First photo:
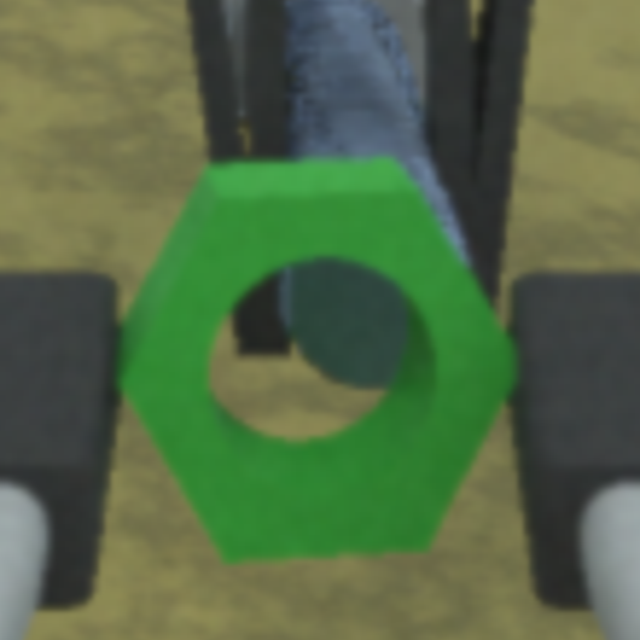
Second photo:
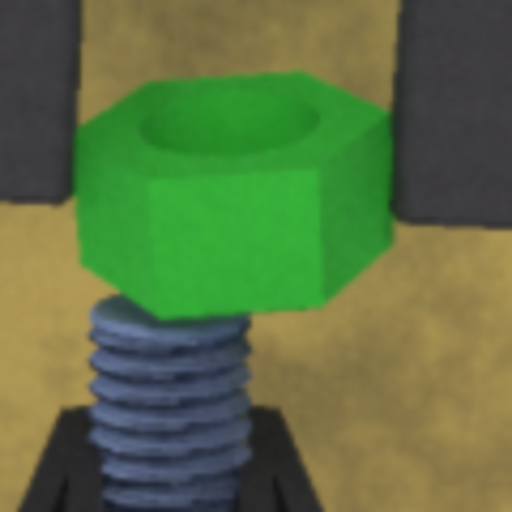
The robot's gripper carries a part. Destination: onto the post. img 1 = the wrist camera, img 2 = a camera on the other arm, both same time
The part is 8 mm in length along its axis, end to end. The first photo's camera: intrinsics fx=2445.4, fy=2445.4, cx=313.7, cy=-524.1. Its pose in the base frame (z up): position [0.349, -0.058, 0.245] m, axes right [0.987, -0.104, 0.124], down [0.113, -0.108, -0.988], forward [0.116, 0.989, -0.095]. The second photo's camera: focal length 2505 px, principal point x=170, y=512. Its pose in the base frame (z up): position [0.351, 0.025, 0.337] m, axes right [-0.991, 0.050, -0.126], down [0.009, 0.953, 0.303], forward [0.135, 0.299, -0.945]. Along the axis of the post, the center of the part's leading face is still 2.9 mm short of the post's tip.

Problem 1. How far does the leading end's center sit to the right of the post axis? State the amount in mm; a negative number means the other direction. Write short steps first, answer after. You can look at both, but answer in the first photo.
Leading end at x=301, y=328, post at x=377, y=299
Gap along the axis ≈ 2.9 mm
Pushed straight on, it lands at x=298, y=304
Its miss has a component of 78.8 px to the left
Scale that way ≈ 20.01 px/mm
Offset = 78.8 / 20.01 = 3.9 mm
Final answer: -3.9
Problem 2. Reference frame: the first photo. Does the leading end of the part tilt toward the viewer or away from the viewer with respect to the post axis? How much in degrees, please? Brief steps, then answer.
If it were straight, the part would be seen about 23° from end-on
It's seen about 15° from end-on
Its tail end leans 23 - 15 = 8° toward the viewer, so its leading end points away from the viewer
Final answer: 8° away
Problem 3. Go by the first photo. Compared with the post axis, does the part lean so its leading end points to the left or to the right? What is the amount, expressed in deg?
5° left
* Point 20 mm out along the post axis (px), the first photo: x=416, y=492
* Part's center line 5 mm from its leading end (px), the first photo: x=314, y=354
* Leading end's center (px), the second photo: x=237, y=259
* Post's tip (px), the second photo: x=169, y=307
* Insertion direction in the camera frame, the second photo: [0.00, 0.94, 0.34]
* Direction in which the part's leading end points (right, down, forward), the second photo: [0.07, 0.87, 0.49]
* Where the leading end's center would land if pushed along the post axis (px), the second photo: x=236, y=307
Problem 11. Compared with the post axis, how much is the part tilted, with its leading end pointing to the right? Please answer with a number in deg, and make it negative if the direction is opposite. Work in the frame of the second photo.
4
